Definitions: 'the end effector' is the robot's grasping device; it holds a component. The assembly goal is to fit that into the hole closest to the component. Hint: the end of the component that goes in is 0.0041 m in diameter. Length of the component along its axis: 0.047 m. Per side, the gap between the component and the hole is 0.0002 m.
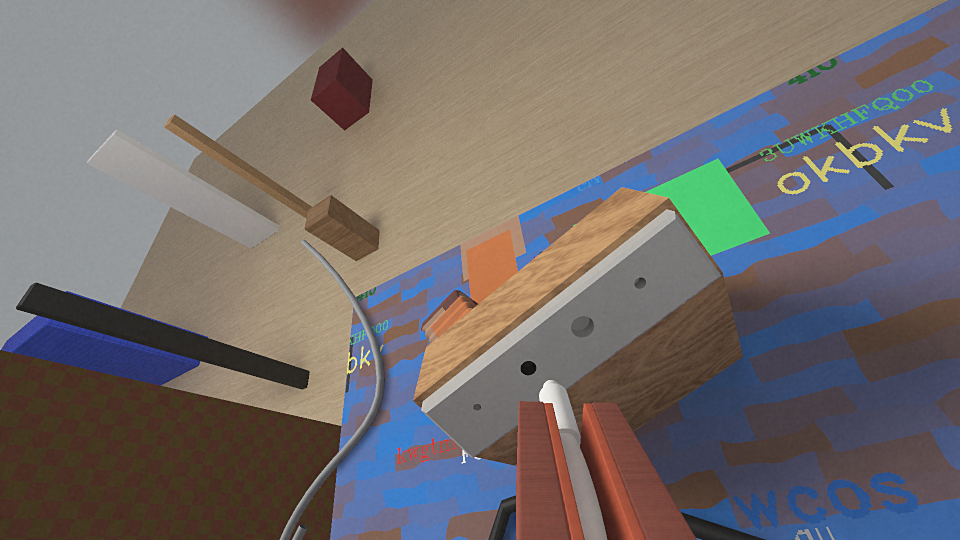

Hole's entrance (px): [528, 368]
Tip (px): [550, 385]
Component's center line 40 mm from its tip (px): [583, 519]
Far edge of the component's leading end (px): [552, 390]
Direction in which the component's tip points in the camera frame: [0.03, -0.28, 0.96]
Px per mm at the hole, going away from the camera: 3.1

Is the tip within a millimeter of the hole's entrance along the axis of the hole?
No
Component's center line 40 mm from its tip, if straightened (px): [595, 519]
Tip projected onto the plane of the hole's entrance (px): [544, 366]
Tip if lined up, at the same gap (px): [533, 387]

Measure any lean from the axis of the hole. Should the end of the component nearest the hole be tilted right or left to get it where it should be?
left
